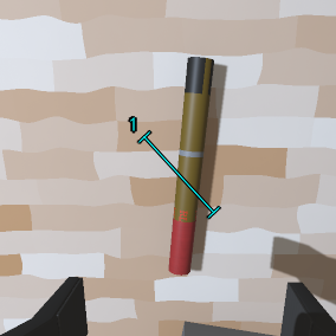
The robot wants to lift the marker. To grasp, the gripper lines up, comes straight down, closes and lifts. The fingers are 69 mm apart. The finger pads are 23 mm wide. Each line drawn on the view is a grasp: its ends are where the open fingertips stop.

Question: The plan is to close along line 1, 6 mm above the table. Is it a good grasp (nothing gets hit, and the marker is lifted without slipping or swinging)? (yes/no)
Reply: yes
